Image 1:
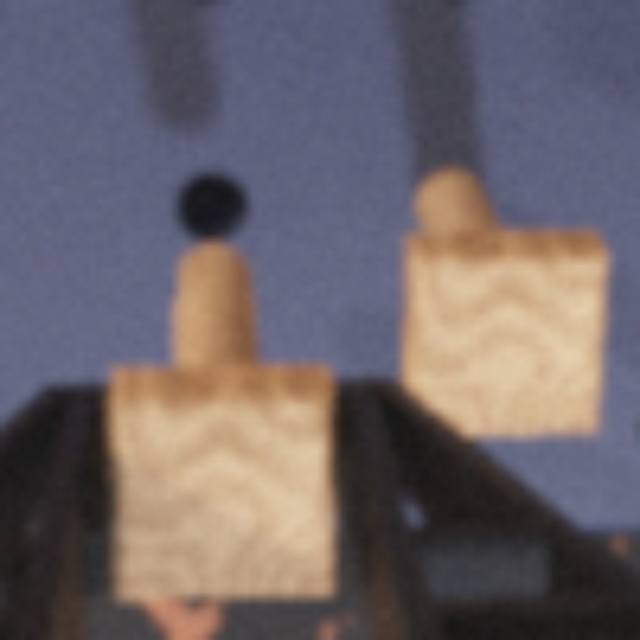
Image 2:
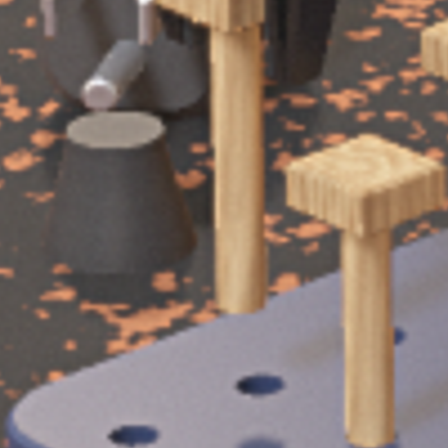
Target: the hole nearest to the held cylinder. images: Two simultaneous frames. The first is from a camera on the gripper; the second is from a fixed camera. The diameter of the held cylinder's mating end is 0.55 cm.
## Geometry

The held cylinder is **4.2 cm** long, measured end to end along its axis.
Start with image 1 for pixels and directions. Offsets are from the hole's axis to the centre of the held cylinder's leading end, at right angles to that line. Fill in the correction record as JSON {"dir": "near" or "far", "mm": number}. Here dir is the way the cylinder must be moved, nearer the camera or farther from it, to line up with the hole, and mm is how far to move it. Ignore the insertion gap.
{"dir": "near", "mm": 2}
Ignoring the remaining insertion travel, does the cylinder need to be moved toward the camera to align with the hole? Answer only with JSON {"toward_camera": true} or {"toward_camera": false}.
{"toward_camera": true}
